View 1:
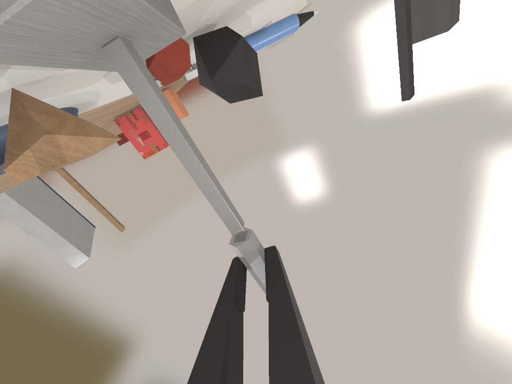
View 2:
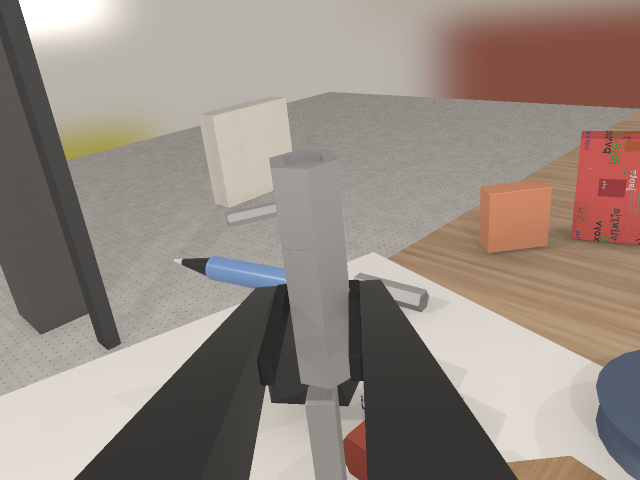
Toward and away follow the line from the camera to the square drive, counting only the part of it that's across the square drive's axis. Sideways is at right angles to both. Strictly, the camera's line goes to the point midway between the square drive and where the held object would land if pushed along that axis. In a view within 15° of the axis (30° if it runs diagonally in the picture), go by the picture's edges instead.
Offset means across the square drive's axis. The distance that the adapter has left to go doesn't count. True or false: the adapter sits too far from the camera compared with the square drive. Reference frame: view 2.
True

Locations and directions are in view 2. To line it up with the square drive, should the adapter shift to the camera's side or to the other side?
the camera's side

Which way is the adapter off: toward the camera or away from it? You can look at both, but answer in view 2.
Away from the camera, 0.6 mm.

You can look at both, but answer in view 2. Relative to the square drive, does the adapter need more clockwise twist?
Yes.

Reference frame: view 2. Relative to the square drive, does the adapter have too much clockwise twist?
No.

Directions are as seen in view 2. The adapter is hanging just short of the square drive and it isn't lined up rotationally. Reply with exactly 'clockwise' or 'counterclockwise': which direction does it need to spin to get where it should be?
clockwise

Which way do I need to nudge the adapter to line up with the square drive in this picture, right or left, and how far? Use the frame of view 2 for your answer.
Left, 1.8 mm
